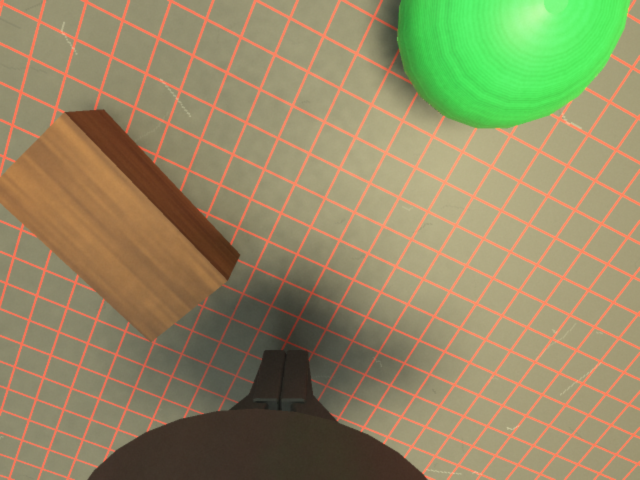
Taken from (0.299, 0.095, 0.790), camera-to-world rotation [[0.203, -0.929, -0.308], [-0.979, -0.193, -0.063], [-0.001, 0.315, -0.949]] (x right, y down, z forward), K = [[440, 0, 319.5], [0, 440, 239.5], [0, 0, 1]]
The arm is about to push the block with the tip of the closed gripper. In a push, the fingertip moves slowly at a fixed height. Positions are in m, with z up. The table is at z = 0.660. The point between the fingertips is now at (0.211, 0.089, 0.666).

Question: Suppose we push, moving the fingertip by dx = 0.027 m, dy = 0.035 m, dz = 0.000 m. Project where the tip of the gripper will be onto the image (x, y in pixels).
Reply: (190, 281)

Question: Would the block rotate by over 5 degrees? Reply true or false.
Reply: false
